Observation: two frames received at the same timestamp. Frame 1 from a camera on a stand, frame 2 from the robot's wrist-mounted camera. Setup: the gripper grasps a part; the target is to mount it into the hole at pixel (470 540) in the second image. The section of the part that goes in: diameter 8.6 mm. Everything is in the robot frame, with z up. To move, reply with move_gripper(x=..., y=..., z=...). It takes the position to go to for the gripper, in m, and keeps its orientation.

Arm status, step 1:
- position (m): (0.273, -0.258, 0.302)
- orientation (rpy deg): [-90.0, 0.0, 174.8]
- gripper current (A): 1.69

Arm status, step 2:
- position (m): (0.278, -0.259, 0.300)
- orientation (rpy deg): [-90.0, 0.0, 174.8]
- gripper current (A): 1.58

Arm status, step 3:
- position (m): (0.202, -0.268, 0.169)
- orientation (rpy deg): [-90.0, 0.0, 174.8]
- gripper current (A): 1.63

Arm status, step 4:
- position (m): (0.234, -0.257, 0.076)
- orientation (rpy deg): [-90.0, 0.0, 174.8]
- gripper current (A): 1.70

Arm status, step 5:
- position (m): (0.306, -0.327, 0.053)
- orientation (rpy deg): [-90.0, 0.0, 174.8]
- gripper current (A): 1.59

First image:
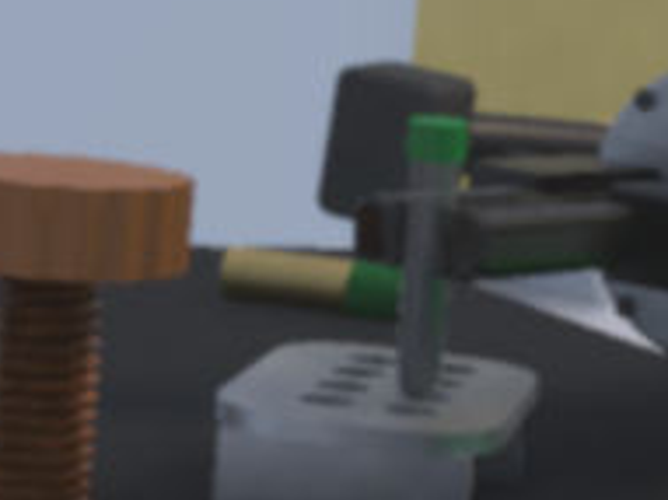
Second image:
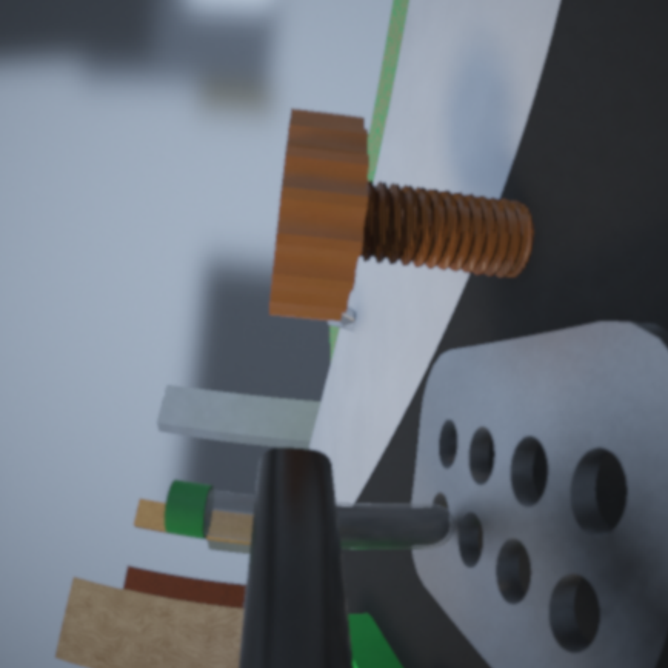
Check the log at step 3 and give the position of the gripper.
(0.202, -0.268, 0.169)
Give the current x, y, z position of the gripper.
(0.306, -0.327, 0.053)
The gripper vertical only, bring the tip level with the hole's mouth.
move_gripper(x=0.306, y=-0.327, z=0.053)
